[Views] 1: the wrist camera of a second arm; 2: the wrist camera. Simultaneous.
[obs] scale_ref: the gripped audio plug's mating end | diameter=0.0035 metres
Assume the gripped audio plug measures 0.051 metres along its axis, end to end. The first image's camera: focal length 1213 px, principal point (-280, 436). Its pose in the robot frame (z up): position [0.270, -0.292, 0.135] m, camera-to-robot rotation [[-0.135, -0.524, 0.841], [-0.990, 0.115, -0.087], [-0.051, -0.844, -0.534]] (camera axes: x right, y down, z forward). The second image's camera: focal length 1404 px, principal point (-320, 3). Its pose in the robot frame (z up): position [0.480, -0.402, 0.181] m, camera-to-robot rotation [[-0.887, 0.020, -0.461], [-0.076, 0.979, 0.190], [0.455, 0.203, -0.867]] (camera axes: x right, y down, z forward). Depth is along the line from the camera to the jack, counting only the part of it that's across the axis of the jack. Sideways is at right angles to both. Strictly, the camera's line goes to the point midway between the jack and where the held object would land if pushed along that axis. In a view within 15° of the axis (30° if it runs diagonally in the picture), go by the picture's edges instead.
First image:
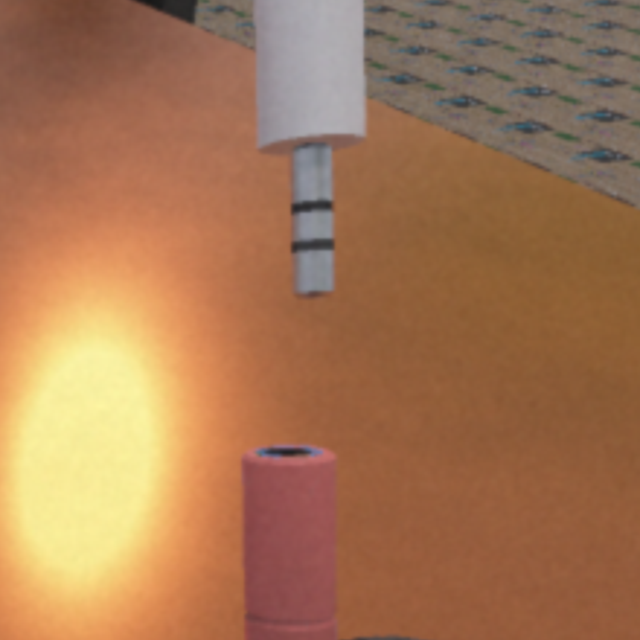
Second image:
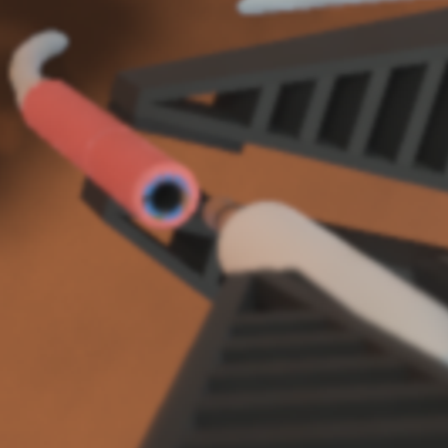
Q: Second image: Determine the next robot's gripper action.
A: Swing the gripped audio plug's rear end 7° to the right and 5° toward the bottom of the picture, pivoting on its tip. Shift the gripped audio plug 3.0 mm toward the bottom of the picture. Then guide it straight in.
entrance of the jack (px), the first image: (288, 452)
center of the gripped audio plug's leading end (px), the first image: (313, 298)
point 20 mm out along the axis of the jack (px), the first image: (285, 234)
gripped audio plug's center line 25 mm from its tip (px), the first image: (308, 23)
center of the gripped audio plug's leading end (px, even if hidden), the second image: (218, 211)
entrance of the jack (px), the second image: (166, 197)
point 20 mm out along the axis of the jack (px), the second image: (247, 259)
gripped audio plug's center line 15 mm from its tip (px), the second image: (269, 250)
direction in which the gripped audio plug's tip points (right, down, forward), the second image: [0.06, -0.10, 0.99]
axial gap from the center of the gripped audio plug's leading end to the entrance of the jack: 13.9 mm
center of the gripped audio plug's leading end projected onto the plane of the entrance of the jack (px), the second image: (164, 172)
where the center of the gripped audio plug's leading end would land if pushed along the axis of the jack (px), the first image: (314, 448)
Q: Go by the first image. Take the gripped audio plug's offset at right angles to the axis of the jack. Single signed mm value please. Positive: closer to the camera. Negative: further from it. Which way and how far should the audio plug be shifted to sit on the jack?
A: 2.1
